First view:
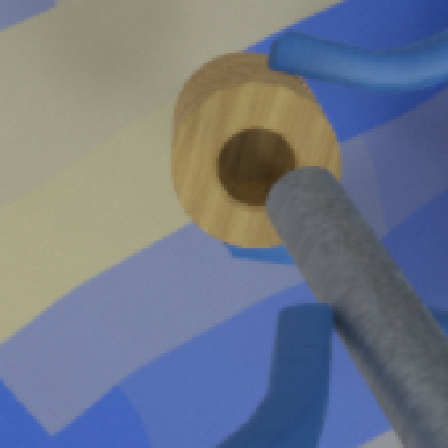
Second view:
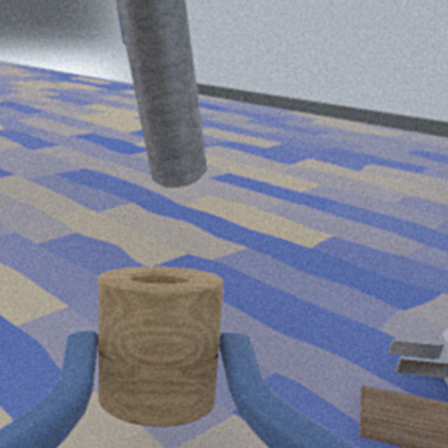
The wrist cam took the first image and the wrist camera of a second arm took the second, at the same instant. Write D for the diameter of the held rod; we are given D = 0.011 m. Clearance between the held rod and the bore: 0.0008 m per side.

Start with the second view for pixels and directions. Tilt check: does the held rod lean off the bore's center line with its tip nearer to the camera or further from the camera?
further
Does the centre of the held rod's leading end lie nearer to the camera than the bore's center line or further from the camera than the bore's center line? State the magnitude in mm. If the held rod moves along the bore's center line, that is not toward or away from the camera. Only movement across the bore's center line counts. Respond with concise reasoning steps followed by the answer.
The second view: tip at [180, 178], bore at [160, 277]
The first view: tip at [299, 194], bore at [257, 168]
Let g be the gap along the axis, d the offset away from the second view's camera, and s the offset to the right in the second view
s ≈ 3.3 mm
In the second view it looks 19.3 mm out along the axis: 0.98 g + 0.19 d = 19.3
In the first view it looks 4.9 mm across the axis (right is positive): -0.85 d + 0.53 s = 4.9
Solving: g = 20.4 mm, d = -3.7 mm
Final answer: nearer, 3.7 mm
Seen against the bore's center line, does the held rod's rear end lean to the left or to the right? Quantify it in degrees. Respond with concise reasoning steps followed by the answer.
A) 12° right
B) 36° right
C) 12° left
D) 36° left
Tip at [180, 178]
30 mm back along its center line: [151, 3]
If it were straight, that would be at [187, 3]
The difference has a component of 35.2 px to the left
At about 5.85 px/mm, that's 35.2 / 5.85 = 6.0 mm
Its rear end leans asin(6.0 / 30) = 12° that way, so its tip points to the right
Final answer: C
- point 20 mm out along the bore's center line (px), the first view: [266, 207]
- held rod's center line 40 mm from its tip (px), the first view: [426, 391]
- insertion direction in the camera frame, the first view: [-0.14, -0.43, 0.89]
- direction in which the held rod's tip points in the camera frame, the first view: [-0.39, -0.65, 0.65]
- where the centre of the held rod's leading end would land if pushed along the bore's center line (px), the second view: [175, 281]
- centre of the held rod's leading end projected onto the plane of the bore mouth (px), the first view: [286, 156]
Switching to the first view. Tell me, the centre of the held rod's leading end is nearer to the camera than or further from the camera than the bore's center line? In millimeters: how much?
nearer, 0.6 mm
